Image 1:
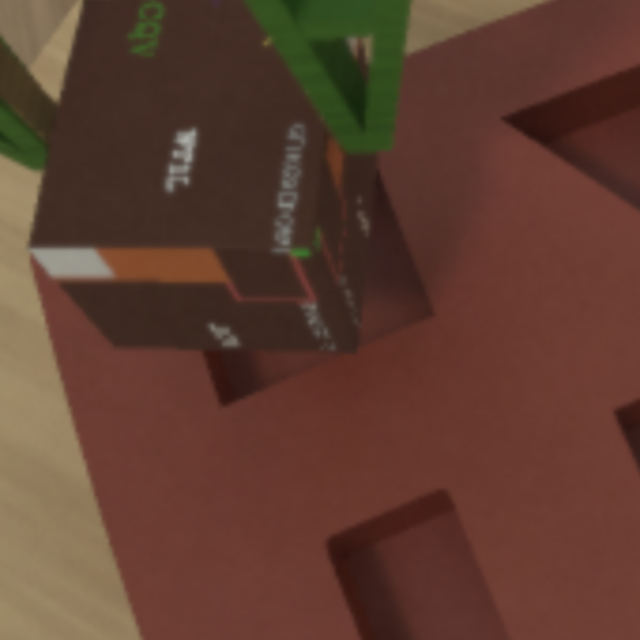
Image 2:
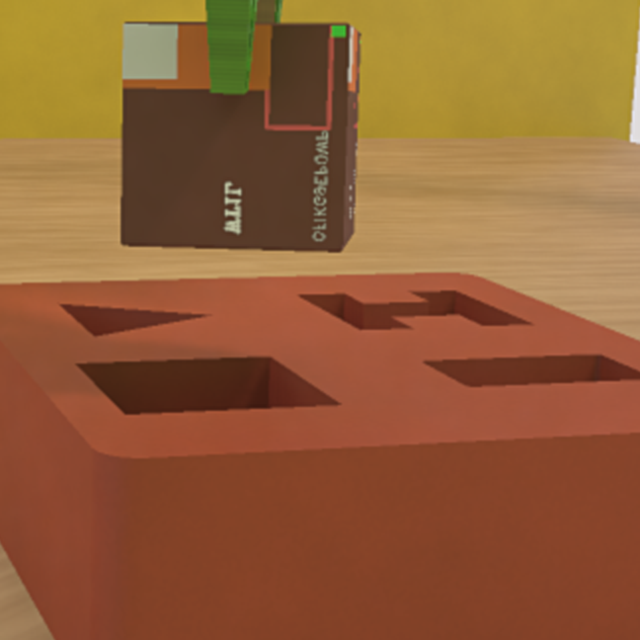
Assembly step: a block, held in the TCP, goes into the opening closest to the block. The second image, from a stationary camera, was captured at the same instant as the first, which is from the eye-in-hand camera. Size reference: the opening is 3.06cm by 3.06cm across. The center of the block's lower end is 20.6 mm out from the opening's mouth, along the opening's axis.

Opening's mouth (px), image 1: [291, 261]
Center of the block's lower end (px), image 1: [249, 233]
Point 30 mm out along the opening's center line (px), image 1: [225, 161]
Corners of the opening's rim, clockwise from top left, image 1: [159, 213], [361, 125], [435, 315], [221, 408]
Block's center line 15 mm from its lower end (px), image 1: [220, 176]
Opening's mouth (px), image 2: [202, 383]
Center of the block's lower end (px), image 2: [242, 240]
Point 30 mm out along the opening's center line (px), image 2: [209, 172]
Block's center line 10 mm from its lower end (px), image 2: [244, 168]
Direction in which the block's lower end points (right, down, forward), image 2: [-0.01, 0.99, 0.16]
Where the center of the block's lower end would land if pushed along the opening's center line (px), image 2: [237, 384]
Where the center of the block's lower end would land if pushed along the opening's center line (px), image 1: [293, 296]
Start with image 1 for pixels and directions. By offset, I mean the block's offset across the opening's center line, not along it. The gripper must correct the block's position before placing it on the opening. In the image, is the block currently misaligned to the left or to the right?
To the right
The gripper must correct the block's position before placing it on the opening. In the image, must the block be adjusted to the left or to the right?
To the left
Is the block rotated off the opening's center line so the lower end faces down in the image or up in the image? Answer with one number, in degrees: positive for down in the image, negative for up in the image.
1
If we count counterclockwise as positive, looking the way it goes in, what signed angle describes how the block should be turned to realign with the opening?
25°
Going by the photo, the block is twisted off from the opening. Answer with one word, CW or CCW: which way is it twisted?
CW
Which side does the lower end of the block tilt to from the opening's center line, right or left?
Left
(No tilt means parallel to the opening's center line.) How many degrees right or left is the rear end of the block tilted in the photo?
4° right.
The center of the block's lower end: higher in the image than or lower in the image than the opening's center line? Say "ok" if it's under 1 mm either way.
Lower
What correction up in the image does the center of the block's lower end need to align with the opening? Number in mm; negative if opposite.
4.9
